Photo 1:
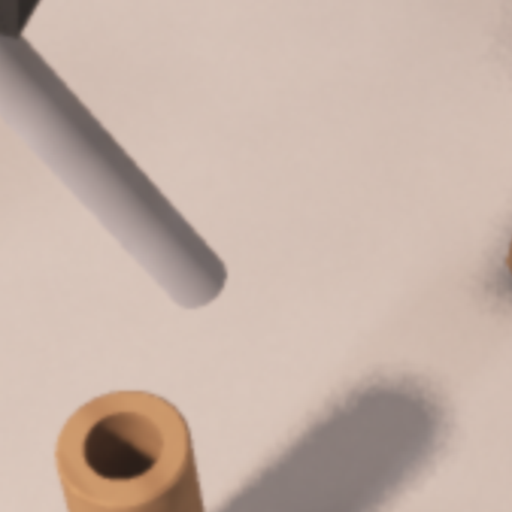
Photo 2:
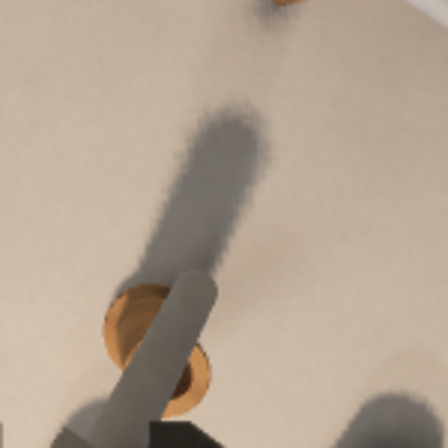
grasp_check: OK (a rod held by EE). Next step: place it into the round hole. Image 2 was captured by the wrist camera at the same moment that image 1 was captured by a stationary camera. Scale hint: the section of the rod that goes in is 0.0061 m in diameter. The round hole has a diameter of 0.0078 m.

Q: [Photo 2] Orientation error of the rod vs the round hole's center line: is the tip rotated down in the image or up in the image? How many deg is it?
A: up, 11°
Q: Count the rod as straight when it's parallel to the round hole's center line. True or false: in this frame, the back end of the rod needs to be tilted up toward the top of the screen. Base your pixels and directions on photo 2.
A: True
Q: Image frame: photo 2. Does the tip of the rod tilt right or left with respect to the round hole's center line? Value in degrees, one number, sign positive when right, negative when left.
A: 16
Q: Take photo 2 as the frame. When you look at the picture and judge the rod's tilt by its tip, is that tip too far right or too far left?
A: The tip is too far right.
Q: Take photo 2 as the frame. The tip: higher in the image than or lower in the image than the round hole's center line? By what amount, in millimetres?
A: higher, 14.1 mm
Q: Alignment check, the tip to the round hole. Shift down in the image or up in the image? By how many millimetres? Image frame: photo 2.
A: down, 14.1 mm
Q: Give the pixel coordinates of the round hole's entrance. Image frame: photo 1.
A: [123, 446]
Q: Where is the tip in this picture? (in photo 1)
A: [197, 280]
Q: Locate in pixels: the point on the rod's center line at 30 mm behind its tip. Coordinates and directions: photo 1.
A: [59, 129]
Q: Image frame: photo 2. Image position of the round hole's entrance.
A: [167, 375]
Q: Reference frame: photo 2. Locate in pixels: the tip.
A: [195, 291]
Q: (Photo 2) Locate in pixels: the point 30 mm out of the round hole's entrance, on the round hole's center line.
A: [187, 427]
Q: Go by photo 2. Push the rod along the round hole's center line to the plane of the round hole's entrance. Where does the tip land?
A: [188, 281]
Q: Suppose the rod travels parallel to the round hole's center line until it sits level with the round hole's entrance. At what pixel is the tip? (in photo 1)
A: [207, 338]
